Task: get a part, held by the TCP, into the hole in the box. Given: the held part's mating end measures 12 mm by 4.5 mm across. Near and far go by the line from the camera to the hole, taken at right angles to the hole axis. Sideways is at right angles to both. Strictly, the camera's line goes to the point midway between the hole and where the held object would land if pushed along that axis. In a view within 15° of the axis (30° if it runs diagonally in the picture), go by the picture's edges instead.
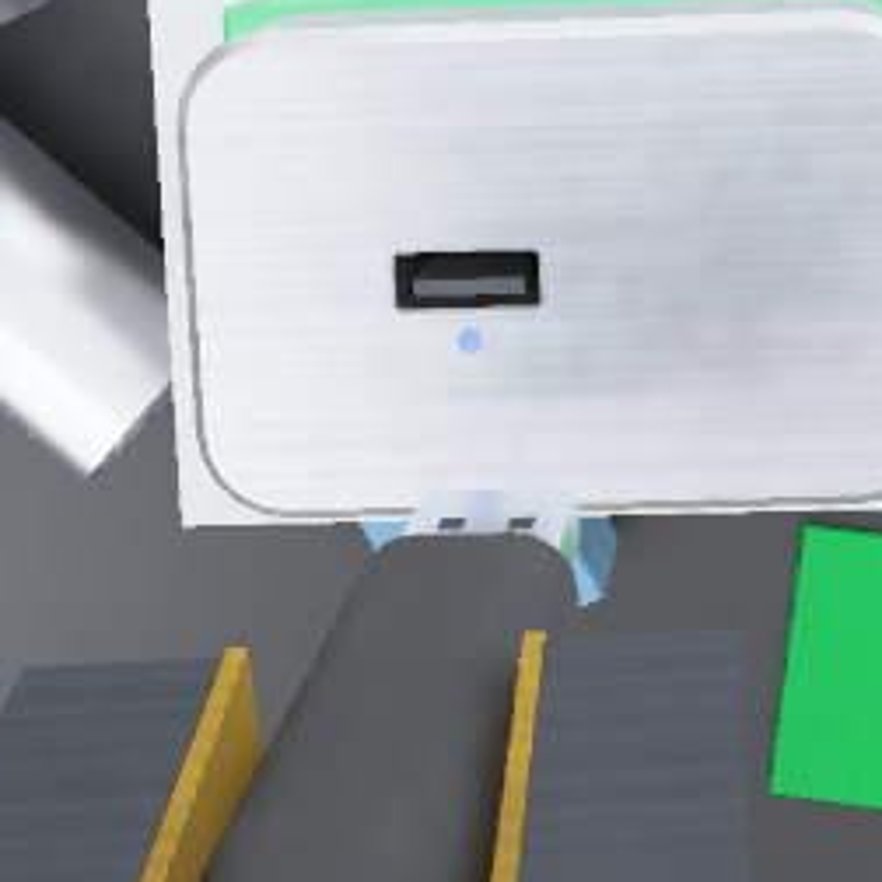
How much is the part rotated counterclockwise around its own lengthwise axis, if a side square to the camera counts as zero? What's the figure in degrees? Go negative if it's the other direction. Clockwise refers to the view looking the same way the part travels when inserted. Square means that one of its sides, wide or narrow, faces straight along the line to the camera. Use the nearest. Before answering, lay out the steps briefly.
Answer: Across its leading end, its midline runs from [427, 516] to [578, 513]
Square to the camera, that would run from [431, 487] to [574, 542]
So it's rolled about 24° counterclockwise
So: 24
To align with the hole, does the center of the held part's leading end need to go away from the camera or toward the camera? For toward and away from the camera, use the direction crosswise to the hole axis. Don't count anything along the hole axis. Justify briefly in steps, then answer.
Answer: Leading end at [502, 515], hole at [467, 279]
Gap along the axis ≈ 12.2 mm
Pushed straight in, it lands at [527, 456]
Its miss has a component of 127.2 px away from the camera
Scale that way ≈ 11.42 px/mm
Offset = 127.2 / 11.42 = 11.1 mm
So: Toward
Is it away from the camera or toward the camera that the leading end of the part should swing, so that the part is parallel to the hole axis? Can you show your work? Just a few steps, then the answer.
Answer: Leading end at [502, 515]
30 mm back along its center line: [408, 755]
If it were straight, that would be at [416, 719]
The difference has a component of 36.6 px away from the camera
At about 15.79 px/mm, that's 36.6 / 15.79 = 2.3 mm
Its rear end leans asin(2.3 / 30) = 4° that way, so its leading end points toward the camera
So: Away
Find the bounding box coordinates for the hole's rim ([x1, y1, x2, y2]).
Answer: [393, 248, 540, 309]
